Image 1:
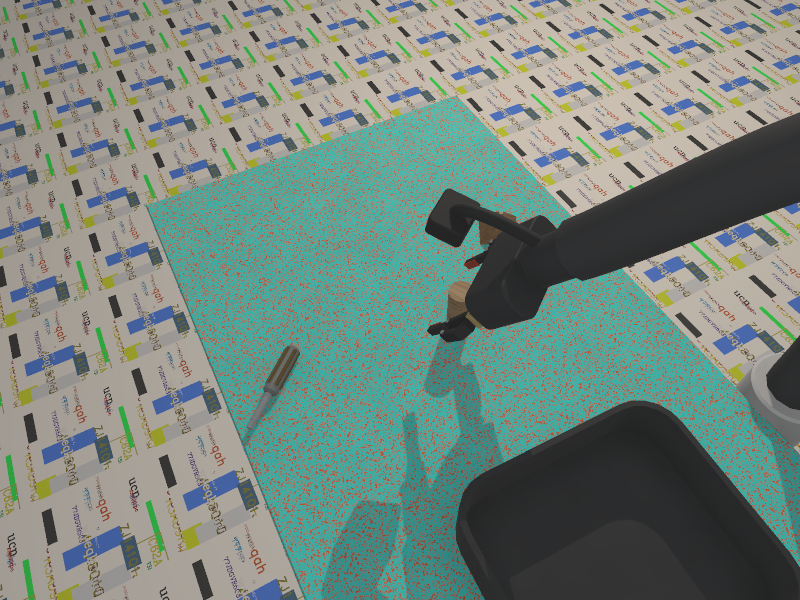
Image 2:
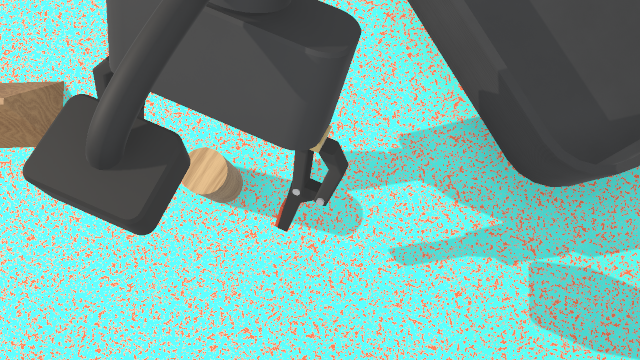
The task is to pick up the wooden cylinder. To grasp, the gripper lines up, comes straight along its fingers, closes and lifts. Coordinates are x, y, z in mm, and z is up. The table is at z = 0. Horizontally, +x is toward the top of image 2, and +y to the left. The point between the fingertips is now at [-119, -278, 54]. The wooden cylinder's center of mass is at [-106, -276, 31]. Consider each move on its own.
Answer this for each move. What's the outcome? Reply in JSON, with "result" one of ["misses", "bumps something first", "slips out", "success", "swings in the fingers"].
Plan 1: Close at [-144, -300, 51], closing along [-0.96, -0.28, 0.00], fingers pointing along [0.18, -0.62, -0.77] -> {"result": "bumps something first"}
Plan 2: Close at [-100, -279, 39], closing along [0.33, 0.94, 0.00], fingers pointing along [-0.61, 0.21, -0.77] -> {"result": "success"}
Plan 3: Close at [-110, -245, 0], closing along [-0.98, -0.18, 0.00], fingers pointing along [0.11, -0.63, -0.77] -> {"result": "bumps something first"}
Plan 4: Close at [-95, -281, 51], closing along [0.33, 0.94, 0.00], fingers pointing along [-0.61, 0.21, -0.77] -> {"result": "slips out"}
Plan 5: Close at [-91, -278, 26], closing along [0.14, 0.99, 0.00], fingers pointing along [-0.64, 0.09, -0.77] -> {"result": "slips out"}
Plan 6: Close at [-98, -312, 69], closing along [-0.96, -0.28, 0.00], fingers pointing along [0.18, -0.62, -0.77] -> {"result": "misses"}
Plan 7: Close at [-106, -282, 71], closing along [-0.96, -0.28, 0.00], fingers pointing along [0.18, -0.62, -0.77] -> {"result": "misses"}
